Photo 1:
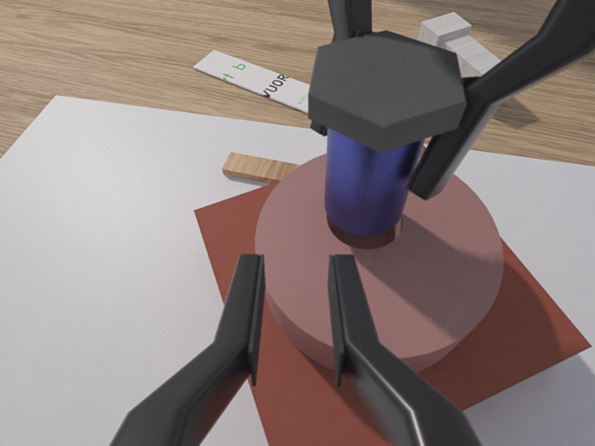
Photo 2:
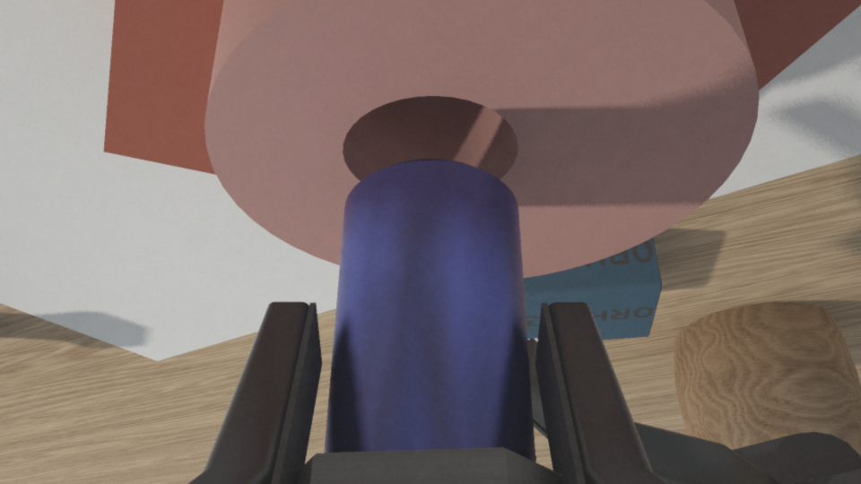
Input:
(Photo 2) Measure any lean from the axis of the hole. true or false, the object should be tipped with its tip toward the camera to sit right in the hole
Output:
true
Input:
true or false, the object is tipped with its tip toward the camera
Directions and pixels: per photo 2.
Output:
false
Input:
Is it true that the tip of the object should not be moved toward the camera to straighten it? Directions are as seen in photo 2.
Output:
No
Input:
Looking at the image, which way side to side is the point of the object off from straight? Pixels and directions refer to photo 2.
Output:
Right
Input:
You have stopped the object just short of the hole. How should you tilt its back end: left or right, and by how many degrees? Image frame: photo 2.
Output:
Right, 2°
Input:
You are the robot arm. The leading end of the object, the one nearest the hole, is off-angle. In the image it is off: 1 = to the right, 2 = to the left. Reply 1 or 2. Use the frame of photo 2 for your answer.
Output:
1
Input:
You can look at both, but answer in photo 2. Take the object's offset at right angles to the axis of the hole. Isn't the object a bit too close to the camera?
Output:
No
